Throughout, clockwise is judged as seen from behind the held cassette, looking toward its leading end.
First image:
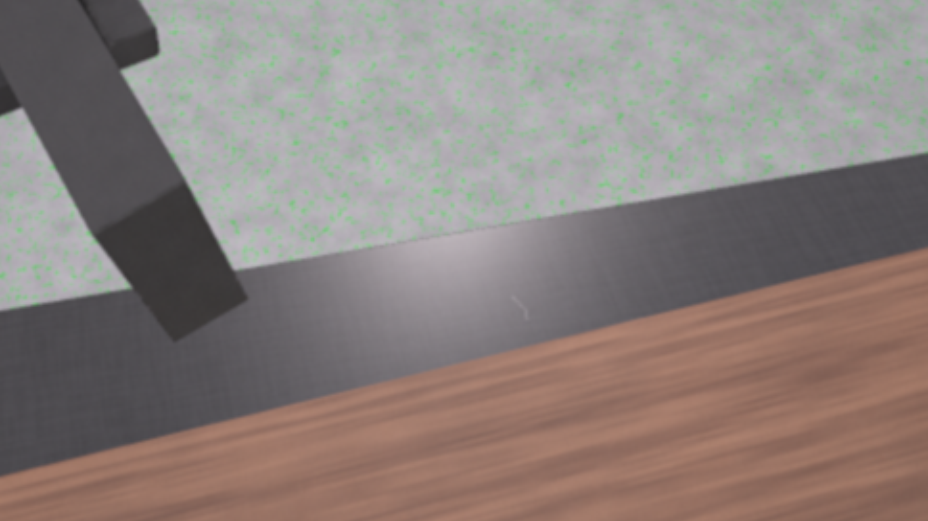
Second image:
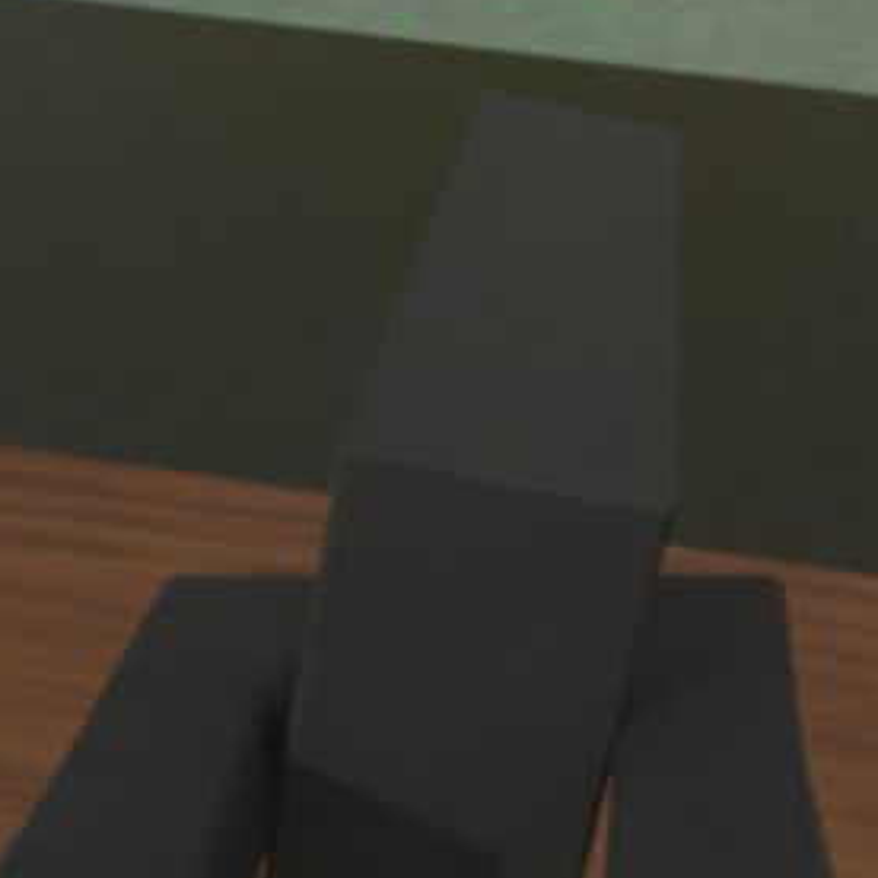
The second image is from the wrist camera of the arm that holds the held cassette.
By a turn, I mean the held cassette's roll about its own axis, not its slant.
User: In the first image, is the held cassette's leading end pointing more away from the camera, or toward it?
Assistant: toward

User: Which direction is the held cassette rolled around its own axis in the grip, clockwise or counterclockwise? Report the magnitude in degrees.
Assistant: clockwise, 12°
